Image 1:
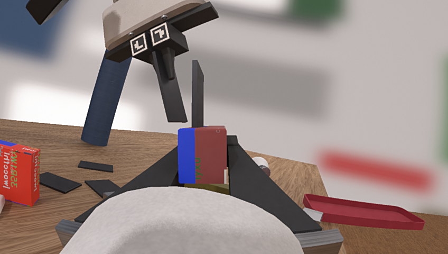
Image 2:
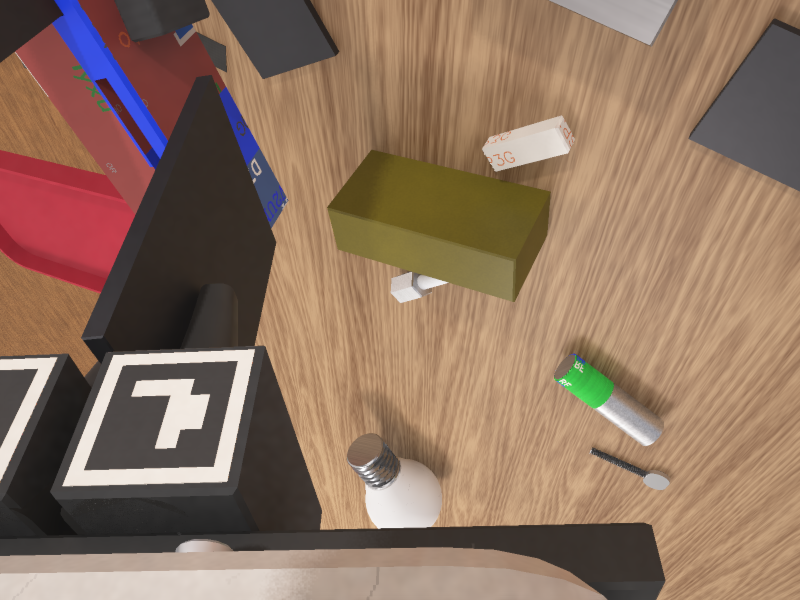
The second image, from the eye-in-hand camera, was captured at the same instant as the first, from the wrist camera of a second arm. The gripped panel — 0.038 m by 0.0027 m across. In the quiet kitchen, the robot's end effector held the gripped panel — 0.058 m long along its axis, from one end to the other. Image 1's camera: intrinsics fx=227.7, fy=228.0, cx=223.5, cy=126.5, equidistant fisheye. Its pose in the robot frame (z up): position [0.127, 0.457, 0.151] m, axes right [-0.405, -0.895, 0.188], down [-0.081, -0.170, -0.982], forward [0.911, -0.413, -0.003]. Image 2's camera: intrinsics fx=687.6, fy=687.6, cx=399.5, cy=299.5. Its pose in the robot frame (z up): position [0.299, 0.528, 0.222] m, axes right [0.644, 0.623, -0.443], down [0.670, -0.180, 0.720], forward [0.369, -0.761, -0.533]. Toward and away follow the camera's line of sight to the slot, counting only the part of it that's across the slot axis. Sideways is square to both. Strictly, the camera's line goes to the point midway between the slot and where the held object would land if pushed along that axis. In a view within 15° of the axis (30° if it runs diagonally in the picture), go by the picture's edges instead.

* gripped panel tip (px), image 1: (178, 122)
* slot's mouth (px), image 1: (205, 126)
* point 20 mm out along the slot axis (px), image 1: (205, 101)
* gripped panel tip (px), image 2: (240, 167)
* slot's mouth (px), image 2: (157, 163)
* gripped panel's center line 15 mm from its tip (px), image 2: (225, 218)
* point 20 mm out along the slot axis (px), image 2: (102, 227)
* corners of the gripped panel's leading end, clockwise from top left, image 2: (196, 76), (211, 74), (276, 241), (264, 243)
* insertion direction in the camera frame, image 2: [0.28, -0.72, 0.63]
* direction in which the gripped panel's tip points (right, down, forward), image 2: [0.02, -0.72, 0.69]
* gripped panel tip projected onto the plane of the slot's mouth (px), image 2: (247, 157)
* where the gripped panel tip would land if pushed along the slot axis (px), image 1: (178, 126)
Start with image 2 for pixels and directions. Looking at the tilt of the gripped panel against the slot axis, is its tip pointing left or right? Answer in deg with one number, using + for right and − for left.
-10
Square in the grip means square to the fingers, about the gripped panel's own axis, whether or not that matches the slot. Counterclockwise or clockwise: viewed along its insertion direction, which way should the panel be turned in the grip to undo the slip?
It should be turned clockwise in the grip.
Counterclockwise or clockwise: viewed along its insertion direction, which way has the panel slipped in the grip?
It has slipped counterclockwise in the grip.
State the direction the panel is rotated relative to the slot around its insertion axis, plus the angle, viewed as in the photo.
clockwise, 10°
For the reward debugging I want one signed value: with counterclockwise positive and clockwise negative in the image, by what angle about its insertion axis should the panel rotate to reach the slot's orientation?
10°
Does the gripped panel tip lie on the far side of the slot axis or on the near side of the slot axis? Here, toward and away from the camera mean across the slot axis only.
near side
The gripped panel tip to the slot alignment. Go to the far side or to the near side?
far side
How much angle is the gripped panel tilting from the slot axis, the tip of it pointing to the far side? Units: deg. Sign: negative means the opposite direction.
12
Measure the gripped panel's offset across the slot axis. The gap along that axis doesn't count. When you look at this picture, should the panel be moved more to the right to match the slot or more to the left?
left
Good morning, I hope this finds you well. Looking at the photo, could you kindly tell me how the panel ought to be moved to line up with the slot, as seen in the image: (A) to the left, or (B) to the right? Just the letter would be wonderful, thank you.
A
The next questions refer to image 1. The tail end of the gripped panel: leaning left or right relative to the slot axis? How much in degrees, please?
15° left
